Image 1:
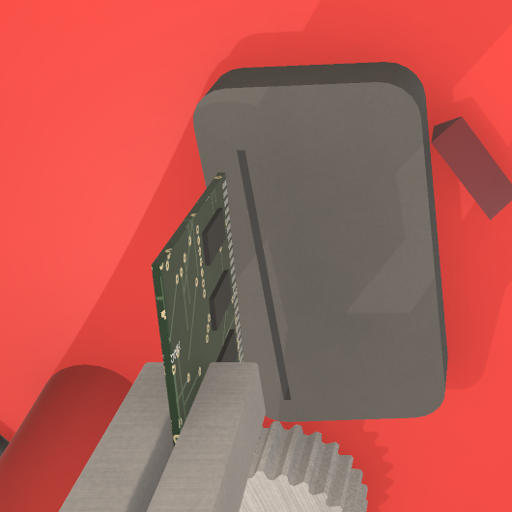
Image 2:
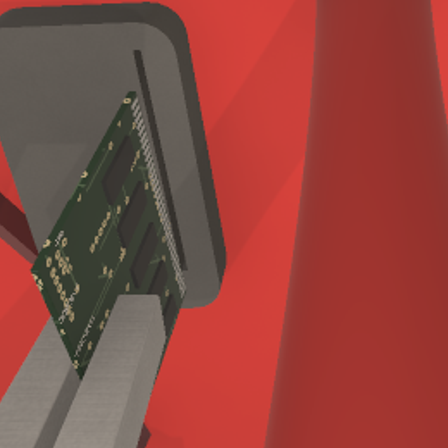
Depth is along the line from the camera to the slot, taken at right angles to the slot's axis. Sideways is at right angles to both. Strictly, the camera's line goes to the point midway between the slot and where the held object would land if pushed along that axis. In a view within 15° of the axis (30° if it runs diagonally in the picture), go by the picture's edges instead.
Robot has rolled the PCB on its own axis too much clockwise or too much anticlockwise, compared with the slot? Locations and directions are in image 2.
clockwise
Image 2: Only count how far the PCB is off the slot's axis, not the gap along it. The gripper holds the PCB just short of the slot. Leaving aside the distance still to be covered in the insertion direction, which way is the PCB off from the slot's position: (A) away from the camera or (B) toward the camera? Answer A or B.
B
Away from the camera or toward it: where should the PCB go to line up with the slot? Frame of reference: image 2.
Away from it
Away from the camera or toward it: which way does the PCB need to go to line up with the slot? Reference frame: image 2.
away
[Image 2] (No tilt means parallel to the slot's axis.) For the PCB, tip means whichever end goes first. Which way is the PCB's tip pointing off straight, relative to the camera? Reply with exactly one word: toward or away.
toward
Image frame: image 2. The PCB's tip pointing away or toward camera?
toward
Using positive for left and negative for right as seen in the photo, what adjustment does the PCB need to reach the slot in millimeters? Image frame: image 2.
+2.7 mm
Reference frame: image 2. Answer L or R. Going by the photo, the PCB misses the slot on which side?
R
